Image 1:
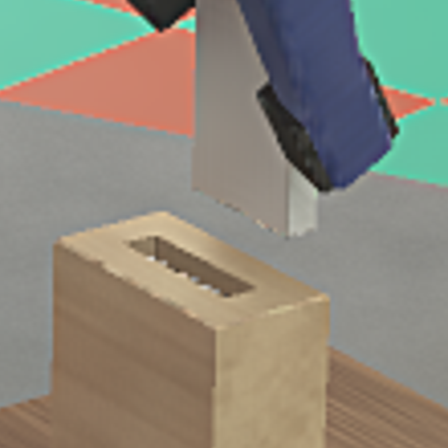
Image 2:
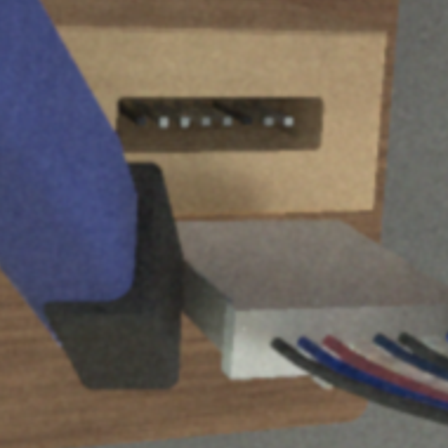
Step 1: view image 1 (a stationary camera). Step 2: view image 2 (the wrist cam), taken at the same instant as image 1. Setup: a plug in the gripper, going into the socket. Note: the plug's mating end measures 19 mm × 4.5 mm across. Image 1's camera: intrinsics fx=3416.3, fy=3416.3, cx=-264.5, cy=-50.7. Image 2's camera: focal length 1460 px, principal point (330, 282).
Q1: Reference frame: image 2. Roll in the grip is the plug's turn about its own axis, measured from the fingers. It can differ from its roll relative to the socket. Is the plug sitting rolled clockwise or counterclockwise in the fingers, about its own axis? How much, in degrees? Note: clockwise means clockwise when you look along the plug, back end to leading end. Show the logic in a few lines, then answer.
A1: Across its leading end, its midline runs from (240, 269) to (243, 220)
Square in the fingers, that would run from (242, 268) to (241, 220)
So it's rolled about 6° clockwise
Answer: clockwise, 6°
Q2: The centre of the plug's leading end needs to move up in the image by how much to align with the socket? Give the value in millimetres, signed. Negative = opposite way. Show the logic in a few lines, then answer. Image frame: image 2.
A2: Leading end at (241, 244), socket at (222, 124)
Gap along the axis ≈ 4.9 mm
Pushed straight in, it lands at (224, 231)
Its miss has a component of 106.6 px down in the image
Scale that way ≈ 10.74 px/mm
Offset = 106.6 / 10.74 = 9.9 mm
Answer: +9.9
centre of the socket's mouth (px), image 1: (189, 265)
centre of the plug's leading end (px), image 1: (252, 209)
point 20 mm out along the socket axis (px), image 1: (194, 108)
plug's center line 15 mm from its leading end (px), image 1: (256, 92)
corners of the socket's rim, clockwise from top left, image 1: (122, 243), (155, 234), (258, 288), (224, 298)
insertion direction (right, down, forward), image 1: [0.01, 0.95, 0.31]
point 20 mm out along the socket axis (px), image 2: (305, 172)
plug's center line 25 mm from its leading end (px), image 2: (355, 331)
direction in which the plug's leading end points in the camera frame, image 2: [-0.39, -0.28, 0.88]
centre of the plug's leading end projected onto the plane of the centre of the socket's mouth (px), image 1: (250, 246)
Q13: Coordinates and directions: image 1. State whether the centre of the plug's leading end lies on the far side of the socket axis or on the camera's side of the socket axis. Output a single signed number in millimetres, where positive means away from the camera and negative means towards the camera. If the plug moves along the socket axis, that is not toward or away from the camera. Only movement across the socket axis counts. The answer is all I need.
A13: +6.8
